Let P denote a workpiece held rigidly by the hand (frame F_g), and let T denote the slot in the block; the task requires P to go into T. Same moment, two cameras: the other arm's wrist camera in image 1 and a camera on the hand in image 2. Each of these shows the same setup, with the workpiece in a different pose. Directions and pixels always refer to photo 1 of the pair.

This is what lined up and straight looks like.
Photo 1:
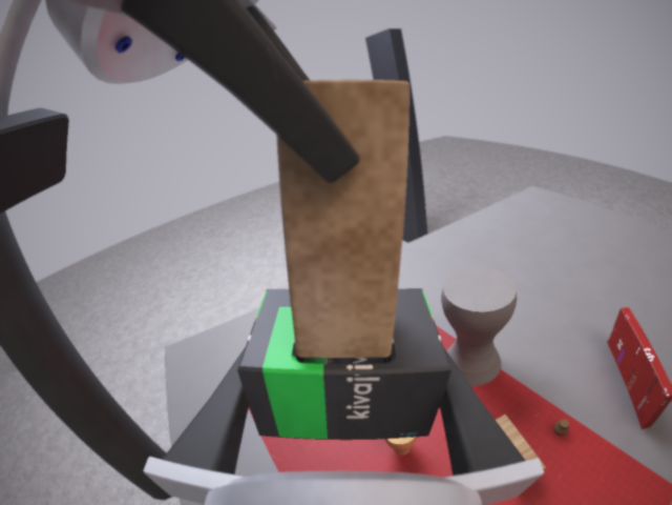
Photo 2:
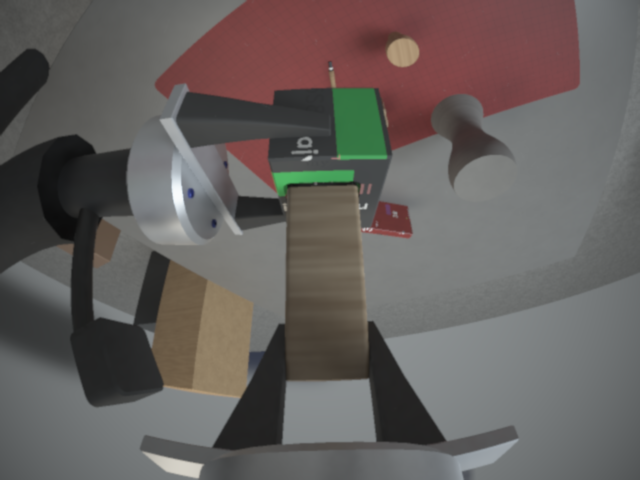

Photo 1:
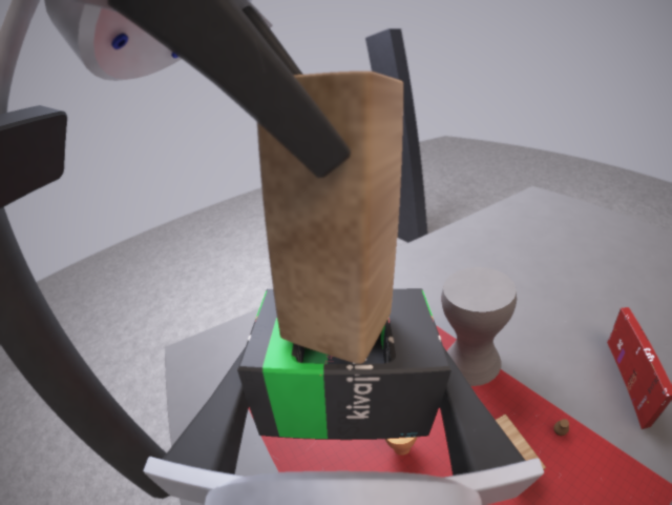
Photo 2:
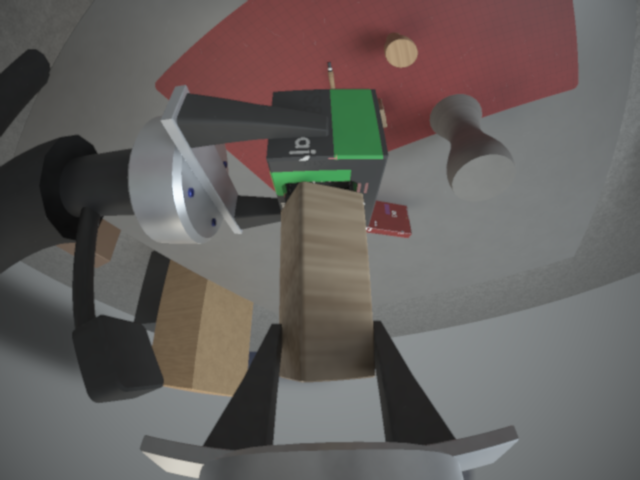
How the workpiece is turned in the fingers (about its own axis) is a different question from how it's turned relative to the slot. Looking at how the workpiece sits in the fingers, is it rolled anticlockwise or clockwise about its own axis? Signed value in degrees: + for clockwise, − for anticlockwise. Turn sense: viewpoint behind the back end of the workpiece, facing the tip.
24

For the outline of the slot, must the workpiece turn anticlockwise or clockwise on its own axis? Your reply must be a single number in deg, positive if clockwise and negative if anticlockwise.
-24

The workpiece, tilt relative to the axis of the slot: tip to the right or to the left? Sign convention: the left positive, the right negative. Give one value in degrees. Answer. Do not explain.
0

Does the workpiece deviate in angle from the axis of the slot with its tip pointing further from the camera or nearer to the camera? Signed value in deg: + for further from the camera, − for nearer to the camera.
0
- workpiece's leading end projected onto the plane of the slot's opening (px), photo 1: (337, 329)
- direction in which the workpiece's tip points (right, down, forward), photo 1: [0.01, 0.90, 0.44]

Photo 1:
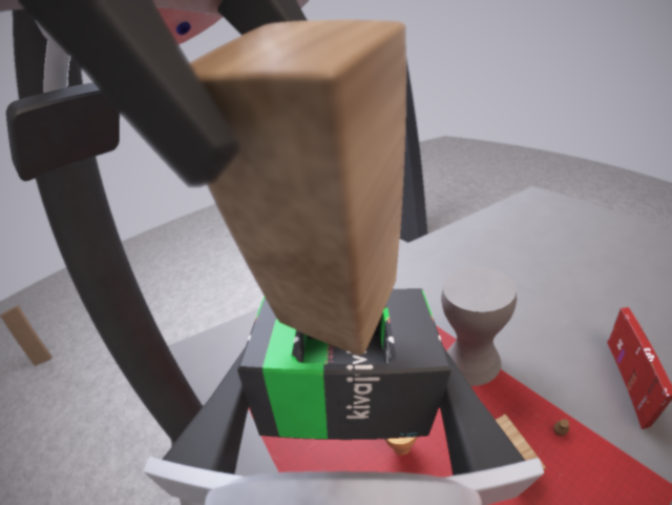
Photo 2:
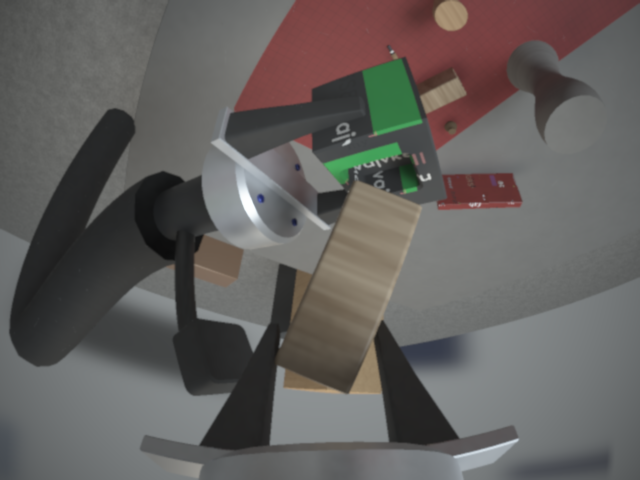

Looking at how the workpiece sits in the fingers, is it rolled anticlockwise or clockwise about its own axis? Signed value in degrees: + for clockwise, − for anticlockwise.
-2

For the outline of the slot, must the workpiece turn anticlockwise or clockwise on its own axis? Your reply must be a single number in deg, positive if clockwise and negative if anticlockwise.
-26

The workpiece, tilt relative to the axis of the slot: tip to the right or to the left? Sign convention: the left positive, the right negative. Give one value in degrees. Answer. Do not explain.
-5

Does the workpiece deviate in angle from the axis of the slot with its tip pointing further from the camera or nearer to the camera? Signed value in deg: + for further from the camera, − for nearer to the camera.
25
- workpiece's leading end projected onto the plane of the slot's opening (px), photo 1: (338, 332)
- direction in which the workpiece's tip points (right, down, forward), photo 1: [0.10, 0.62, 0.78]

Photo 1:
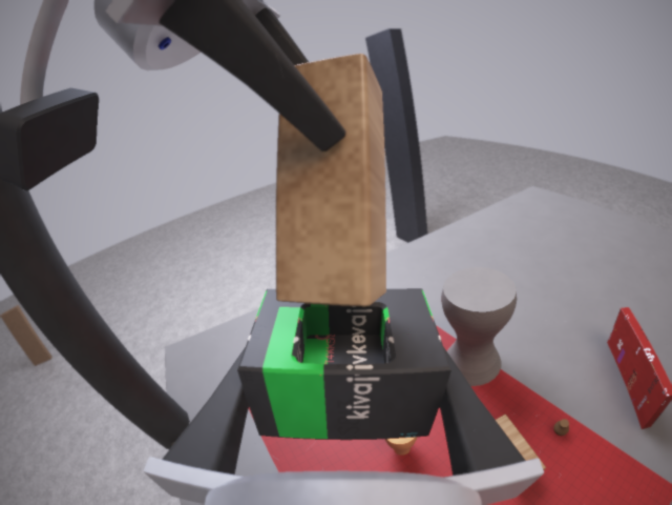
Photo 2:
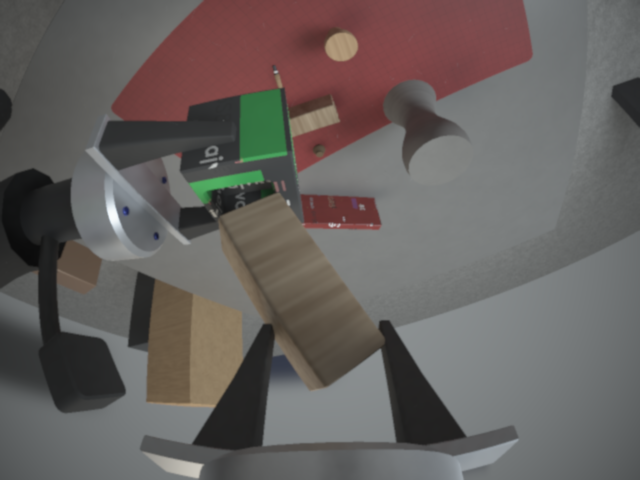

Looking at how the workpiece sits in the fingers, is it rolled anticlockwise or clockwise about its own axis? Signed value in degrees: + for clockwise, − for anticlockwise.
17

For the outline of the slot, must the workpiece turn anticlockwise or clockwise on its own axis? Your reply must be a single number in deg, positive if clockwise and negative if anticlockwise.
-17

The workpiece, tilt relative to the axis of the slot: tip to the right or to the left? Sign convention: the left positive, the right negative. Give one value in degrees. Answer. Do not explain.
1

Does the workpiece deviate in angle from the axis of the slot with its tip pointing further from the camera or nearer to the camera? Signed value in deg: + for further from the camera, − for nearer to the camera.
-26
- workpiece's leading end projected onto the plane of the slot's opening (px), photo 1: (335, 325)
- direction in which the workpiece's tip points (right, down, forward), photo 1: [0.00, 1.00, 0.01]
